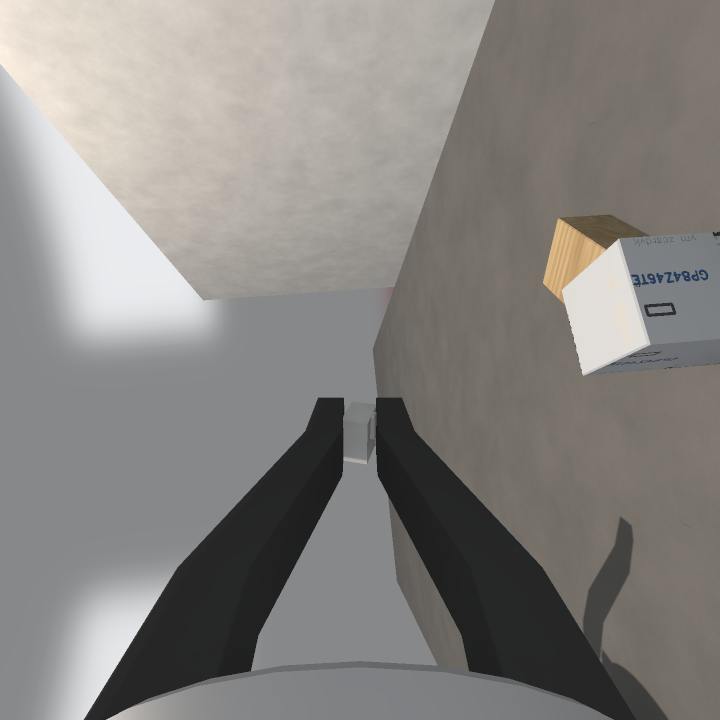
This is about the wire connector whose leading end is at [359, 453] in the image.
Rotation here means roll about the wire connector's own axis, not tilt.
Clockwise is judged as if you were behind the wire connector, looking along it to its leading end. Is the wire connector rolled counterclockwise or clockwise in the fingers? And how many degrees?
Clockwise, 15°
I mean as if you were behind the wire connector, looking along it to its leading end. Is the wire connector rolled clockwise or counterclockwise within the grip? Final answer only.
Clockwise
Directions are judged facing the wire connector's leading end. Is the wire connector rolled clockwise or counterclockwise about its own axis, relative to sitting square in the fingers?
Counterclockwise
